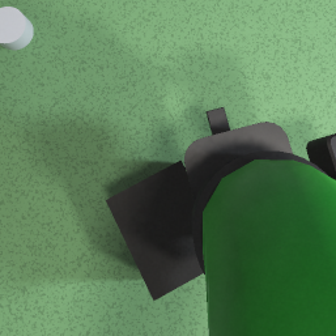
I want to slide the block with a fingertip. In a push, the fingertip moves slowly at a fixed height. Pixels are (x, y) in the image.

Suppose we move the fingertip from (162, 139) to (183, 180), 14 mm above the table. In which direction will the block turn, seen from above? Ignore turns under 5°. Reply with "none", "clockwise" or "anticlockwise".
clockwise
